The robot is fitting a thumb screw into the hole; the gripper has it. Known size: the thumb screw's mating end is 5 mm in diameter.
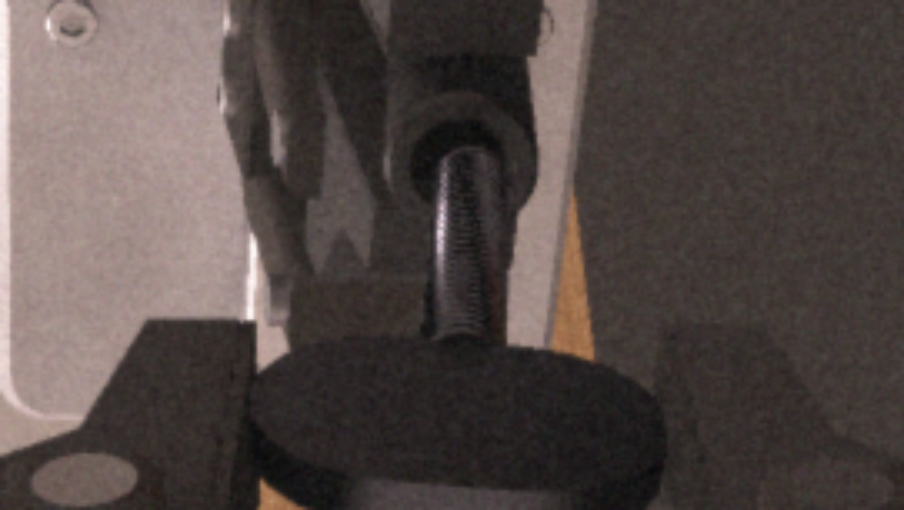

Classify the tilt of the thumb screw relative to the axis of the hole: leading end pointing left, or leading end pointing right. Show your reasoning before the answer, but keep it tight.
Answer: Leading end at [472, 179]
30 mm back along its center line: [459, 406]
If it were straight, that would be at [482, 398]
The difference has a component of 23.5 px left
At about 18.99 px/mm, that's 23.5 / 18.99 = 1.2 mm
Its back end leans asin(1.2 / 30) = 2° that way, so its leading end points right
So: Right
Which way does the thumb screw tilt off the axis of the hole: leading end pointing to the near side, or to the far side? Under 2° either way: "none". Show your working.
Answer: If it were straight, the thumb screw would be seen about 23° from end-on
It's seen about 24° from end-on
Its back end leans 24 - 23 = 1° to the far side, so its leading end points to the near side
So: none
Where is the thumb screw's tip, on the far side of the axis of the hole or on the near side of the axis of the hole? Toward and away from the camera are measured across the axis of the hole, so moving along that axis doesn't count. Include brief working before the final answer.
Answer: Leading end at [472, 179], hole at [461, 167]
Gap along the axis ≈ 5.8 mm
Pushed straight in, it lands at [470, 146]
Its miss has a component of 20.5 px to the near side
Scale that way ≈ 13.85 px/mm
Offset = 20.5 / 13.85 = 1.5 mm
So: Near side
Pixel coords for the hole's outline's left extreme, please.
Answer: [417, 169]
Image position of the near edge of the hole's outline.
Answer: [460, 125]
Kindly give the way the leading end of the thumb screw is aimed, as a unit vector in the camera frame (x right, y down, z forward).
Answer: [0.02, -0.47, 0.88]
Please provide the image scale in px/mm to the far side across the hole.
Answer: 13.8
